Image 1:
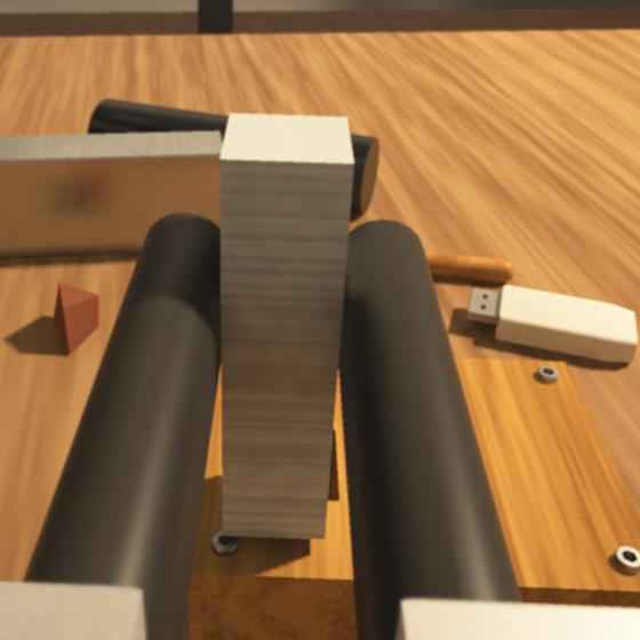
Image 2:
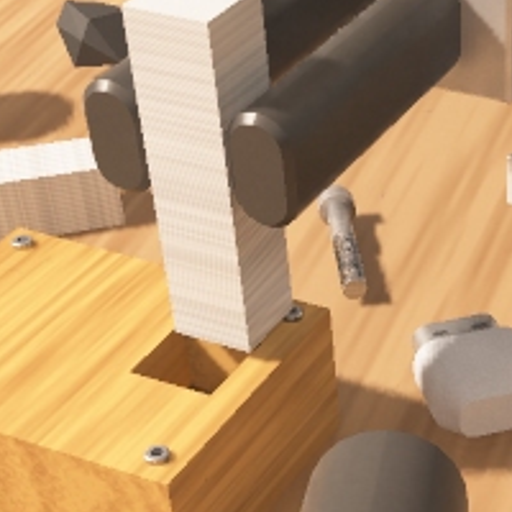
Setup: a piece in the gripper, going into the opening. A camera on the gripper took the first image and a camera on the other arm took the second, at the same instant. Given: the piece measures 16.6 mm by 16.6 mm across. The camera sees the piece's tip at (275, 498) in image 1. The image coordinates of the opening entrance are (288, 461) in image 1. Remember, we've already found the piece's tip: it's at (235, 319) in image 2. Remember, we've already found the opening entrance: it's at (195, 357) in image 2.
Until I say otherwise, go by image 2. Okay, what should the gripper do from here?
Move the piece 8.5 mm left and 7.7 mm to the near side. Then push it straight in.

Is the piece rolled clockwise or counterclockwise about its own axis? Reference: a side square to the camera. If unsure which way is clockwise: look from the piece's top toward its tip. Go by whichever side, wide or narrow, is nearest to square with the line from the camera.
Clockwise
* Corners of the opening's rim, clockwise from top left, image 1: (242, 426), (335, 429), (339, 501), (235, 497)
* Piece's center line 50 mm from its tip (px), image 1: (284, 242)
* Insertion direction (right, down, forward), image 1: [-0.03, 0.88, 0.47]
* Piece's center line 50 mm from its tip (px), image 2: (203, 83)
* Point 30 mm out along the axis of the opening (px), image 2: (174, 222)
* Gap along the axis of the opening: 2.4 mm
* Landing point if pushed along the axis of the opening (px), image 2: (236, 329)
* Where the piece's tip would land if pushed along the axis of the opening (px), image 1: (274, 508)

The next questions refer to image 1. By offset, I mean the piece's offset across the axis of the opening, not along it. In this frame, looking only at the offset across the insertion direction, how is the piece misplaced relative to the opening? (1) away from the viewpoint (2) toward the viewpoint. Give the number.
2

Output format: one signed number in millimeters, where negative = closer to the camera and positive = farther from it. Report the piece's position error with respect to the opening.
-11.3

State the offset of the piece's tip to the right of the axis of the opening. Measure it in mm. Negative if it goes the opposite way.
-2.1
